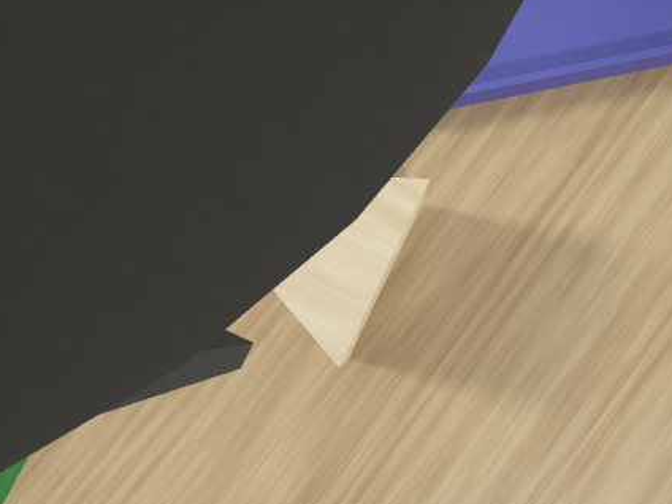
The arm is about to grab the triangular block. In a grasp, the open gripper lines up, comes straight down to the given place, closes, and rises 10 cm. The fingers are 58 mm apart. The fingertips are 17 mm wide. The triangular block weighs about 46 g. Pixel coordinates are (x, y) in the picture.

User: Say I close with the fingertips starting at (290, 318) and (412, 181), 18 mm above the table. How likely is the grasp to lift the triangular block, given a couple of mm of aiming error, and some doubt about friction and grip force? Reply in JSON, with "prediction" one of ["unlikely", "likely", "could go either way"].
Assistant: {"prediction": "could go either way"}
